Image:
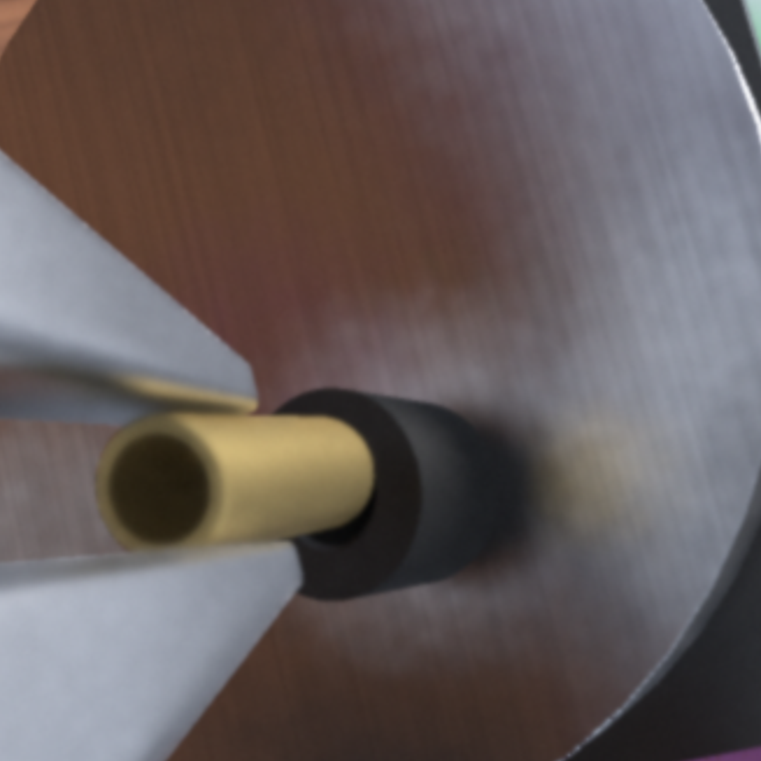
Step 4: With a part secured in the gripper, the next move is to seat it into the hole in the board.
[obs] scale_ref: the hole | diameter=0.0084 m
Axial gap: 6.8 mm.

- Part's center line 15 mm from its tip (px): x=196, y=485

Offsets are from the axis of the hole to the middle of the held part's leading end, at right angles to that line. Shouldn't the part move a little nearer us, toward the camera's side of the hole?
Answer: No

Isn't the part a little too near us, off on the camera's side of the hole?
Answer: Yes
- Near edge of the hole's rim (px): x=372, y=494
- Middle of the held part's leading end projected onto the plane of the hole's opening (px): x=374, y=473
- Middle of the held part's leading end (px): x=321, y=472
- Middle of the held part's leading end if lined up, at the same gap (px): x=271, y=495
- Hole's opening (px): x=328, y=494
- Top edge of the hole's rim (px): x=328, y=443

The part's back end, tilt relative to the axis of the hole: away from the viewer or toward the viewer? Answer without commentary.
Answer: Toward
